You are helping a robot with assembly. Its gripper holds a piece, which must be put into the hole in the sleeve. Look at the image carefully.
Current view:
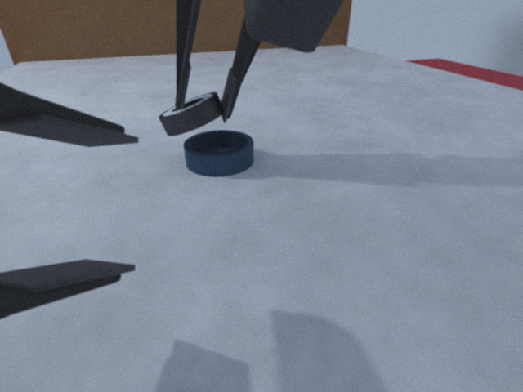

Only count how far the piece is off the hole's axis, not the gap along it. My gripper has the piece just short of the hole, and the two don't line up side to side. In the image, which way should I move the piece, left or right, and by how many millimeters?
Right, 15.3 mm
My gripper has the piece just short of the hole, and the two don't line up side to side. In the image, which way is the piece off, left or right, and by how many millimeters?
Left, 15.3 mm
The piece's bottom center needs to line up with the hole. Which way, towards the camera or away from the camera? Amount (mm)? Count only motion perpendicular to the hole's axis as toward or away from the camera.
away, 1.8 mm
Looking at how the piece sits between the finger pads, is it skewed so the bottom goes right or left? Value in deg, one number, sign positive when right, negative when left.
+35
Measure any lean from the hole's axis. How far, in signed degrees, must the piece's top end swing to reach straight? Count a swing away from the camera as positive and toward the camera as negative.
-7°
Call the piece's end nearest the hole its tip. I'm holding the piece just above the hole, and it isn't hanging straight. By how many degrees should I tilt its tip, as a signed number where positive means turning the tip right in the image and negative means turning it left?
-19°
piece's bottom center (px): x=195, y=122
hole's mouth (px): x=218, y=142
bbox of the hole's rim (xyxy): [188, 131, 248, 154]
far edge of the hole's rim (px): x=217, y=131
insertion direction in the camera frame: [0.01, 0.85, 0.52]
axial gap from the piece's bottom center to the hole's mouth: 17.3 mm
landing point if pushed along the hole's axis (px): x=198, y=144
